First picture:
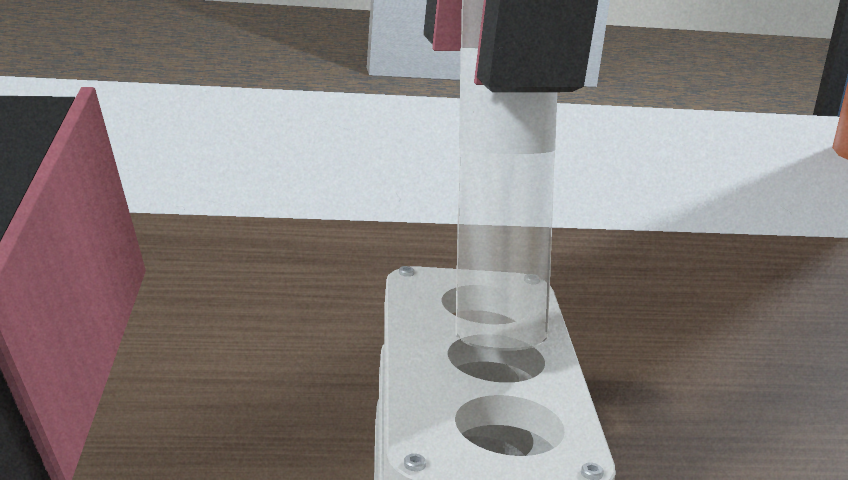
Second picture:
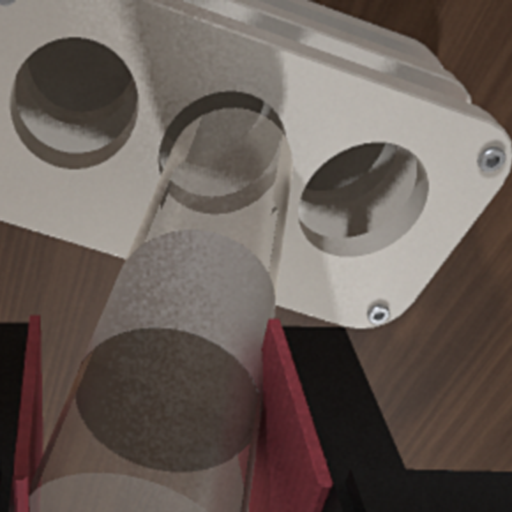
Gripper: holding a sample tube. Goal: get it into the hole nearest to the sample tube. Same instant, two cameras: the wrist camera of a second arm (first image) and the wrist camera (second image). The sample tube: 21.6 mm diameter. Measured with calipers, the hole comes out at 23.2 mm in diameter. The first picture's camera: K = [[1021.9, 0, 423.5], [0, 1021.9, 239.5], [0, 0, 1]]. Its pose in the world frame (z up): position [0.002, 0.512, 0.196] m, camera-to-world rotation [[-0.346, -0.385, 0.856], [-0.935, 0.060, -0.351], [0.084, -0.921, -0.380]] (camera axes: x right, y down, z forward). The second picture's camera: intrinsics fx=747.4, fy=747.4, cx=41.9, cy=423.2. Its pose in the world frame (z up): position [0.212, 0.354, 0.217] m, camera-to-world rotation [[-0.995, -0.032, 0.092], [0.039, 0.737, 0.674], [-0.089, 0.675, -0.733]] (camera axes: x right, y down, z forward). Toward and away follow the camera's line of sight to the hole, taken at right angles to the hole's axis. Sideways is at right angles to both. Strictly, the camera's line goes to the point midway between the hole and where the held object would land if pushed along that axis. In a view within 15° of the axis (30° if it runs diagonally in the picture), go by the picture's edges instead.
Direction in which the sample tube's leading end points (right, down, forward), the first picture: [-0.01, 0.98, 0.20]
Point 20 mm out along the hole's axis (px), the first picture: x=505, y=280
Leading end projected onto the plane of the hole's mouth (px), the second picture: x=226, y=154
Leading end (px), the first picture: x=501, y=338
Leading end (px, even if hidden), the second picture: x=229, y=167
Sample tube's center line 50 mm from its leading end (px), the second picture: x=186, y=324
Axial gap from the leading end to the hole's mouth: 5.6 mm
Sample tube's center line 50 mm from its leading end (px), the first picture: x=507, y=124
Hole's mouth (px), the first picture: x=496, y=357
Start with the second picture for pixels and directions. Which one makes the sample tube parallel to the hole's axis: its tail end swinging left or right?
Right
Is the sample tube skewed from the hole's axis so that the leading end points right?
Yes
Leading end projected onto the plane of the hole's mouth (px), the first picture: x=498, y=359
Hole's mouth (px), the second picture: x=221, y=156
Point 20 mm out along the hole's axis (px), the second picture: x=232, y=206
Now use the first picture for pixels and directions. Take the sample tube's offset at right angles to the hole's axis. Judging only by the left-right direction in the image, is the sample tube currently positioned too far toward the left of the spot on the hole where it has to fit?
No
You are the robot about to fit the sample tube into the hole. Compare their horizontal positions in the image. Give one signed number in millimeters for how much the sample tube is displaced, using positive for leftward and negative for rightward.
-0.6 mm
